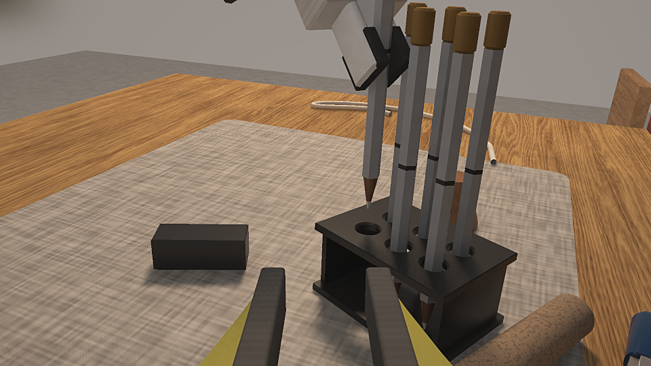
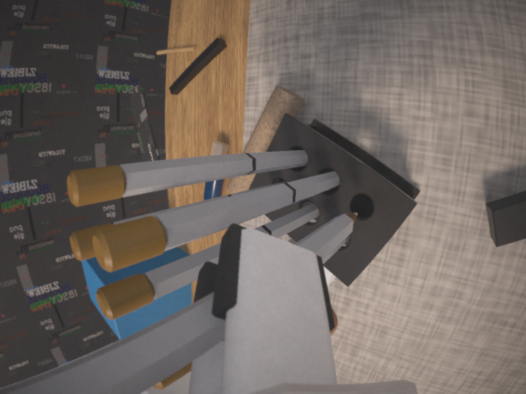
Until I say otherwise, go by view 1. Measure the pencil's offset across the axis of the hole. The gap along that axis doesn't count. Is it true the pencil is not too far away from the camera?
No
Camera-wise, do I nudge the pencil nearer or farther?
nearer
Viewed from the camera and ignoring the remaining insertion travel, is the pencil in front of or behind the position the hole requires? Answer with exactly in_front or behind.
behind
